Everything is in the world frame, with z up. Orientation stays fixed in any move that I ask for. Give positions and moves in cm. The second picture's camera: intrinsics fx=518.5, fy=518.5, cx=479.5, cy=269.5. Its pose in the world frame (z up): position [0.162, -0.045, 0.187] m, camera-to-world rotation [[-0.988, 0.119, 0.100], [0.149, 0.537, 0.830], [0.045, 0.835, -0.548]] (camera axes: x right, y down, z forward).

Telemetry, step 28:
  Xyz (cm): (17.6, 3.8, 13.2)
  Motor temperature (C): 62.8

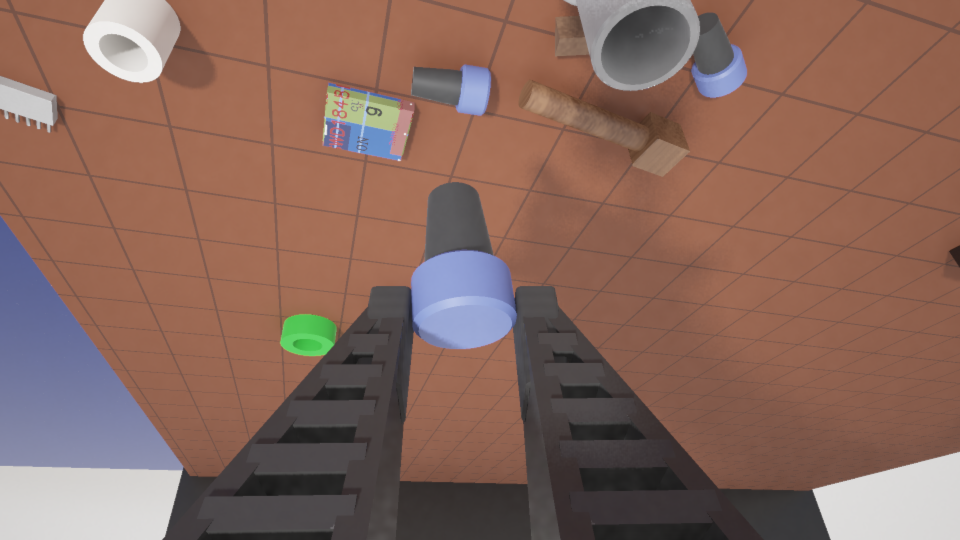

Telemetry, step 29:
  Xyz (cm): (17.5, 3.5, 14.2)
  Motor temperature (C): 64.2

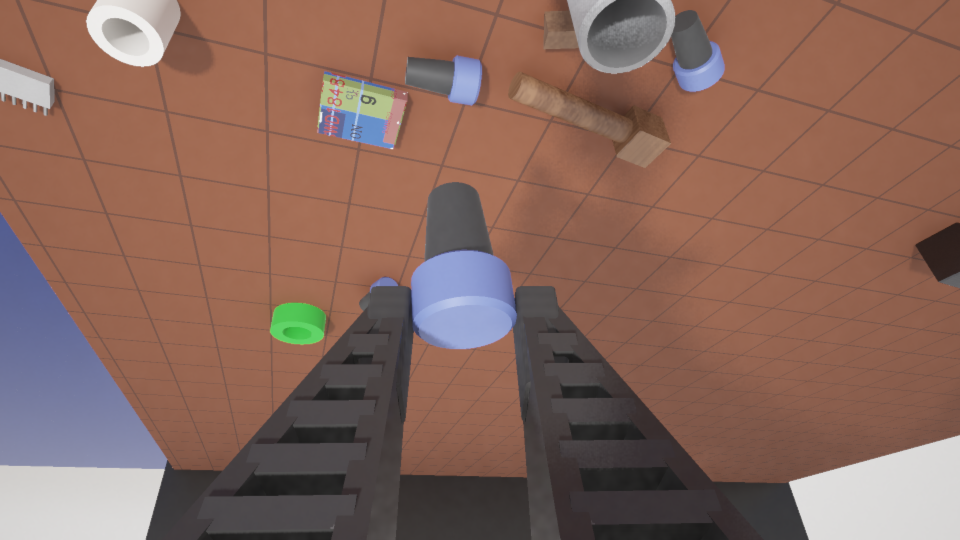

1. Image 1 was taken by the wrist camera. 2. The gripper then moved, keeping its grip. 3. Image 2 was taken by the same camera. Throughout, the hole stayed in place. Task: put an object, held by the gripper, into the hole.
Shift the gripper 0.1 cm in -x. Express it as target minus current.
(-0.1, 0.0, 0.0)
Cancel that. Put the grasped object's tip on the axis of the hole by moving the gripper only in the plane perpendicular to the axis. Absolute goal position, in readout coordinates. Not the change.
(14.1, 1.2, 14.2)
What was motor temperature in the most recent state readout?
64.2 C
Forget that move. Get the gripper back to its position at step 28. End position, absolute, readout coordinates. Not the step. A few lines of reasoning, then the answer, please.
Now at (17.5, 3.5, 14.2)
Move by (0.1, 0.3, -1.0)
x: 17.5 + 0.1 = 17.6
y: 3.5 + 0.3 = 3.8
z: 14.2 - 1.0 = 13.2
So: (17.6, 3.8, 13.2)
